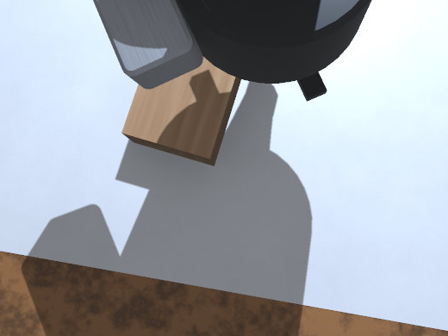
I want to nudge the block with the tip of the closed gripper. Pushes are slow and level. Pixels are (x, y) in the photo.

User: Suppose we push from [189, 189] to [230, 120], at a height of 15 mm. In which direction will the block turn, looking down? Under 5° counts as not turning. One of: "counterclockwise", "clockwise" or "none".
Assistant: counterclockwise
